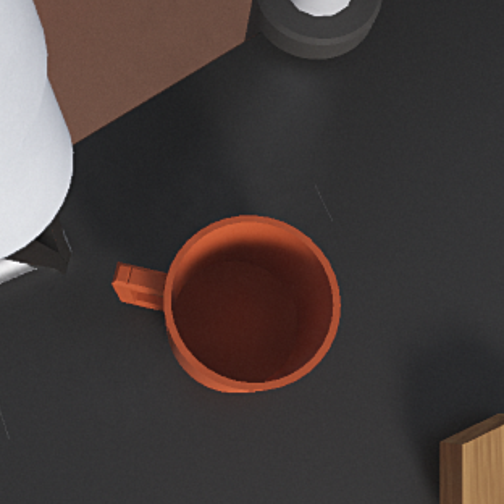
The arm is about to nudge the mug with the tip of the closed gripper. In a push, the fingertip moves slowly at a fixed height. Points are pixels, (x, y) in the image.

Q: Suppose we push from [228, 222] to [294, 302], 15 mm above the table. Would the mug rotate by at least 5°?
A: Yes
